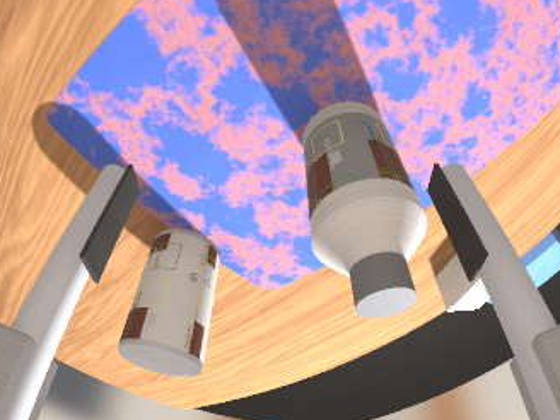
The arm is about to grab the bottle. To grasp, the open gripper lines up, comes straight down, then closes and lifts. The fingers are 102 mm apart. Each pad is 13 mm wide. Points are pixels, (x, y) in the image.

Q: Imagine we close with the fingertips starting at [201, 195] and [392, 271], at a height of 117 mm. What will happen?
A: A finger hits the bottle on the way in.
